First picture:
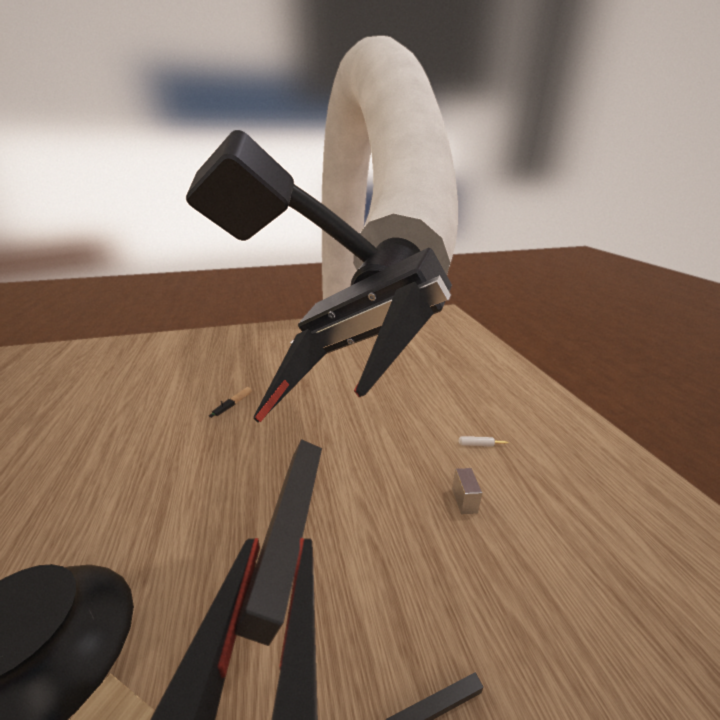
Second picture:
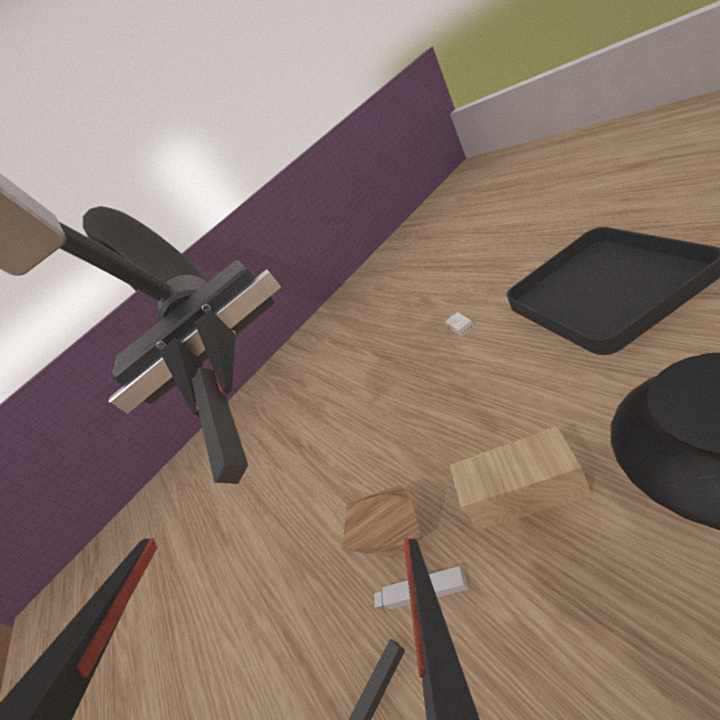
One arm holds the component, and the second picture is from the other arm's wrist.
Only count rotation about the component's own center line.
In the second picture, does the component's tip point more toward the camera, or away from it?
toward
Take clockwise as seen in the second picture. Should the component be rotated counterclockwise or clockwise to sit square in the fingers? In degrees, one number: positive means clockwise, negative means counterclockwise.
+26
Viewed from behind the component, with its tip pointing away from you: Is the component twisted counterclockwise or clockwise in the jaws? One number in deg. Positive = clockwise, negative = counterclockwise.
+26
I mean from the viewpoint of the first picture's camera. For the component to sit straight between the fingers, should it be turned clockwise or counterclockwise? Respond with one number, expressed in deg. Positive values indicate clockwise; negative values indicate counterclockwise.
-26
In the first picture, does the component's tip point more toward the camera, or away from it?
away
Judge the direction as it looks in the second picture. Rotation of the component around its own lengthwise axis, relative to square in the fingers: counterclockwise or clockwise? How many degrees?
26° counterclockwise
